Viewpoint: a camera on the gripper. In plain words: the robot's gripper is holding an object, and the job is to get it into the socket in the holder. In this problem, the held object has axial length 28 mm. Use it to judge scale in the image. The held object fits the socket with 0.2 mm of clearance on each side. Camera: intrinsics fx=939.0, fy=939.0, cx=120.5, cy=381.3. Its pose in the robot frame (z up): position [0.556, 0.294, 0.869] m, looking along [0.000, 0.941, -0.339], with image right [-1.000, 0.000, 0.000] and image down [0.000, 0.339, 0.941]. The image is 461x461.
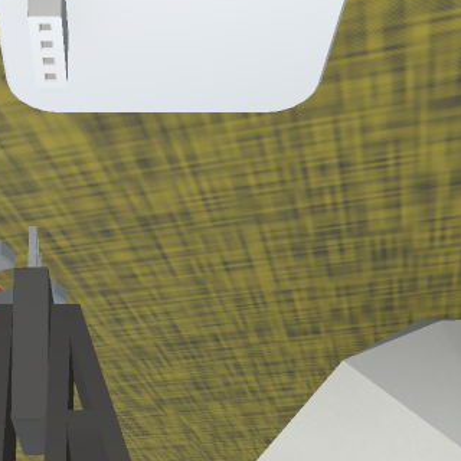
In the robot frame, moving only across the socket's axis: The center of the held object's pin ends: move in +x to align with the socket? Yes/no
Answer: no
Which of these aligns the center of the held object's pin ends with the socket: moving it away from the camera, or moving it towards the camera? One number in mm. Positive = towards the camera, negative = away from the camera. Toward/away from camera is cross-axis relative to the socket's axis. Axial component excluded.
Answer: +6.7
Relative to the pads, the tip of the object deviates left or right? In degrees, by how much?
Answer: left, 1 deg
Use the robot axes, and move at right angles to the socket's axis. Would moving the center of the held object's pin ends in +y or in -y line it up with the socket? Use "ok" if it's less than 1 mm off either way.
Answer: -y
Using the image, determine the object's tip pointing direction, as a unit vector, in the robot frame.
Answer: [0.03, 0.02, -1.00]
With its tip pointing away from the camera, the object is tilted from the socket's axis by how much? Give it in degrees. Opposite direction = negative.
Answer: +1
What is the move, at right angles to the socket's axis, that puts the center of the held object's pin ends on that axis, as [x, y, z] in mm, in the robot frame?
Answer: [-1.4, -6.6, 0.0]
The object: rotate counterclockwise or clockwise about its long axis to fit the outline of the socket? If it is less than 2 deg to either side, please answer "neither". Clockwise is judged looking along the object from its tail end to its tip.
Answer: neither
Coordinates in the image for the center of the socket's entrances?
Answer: [48, 53]
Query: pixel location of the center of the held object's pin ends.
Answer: [36, 247]
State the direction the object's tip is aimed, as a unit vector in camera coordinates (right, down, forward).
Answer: [-0.03, -0.93, 0.36]
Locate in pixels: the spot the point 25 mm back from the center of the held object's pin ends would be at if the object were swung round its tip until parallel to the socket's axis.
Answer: [30, 418]
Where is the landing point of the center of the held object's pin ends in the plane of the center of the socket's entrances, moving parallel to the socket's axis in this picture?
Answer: [41, 82]
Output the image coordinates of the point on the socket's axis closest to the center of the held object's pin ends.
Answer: [42, 224]
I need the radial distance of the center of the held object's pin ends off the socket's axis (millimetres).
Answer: 6.7 mm
